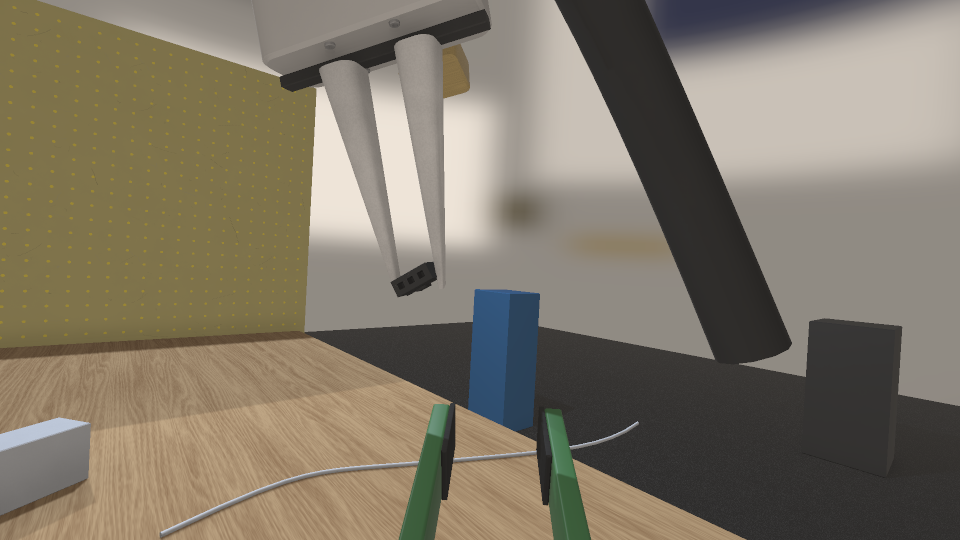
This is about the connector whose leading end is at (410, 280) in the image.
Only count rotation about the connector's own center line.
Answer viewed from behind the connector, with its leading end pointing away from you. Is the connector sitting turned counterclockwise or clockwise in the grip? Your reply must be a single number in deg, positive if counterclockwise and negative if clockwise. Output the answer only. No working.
-19
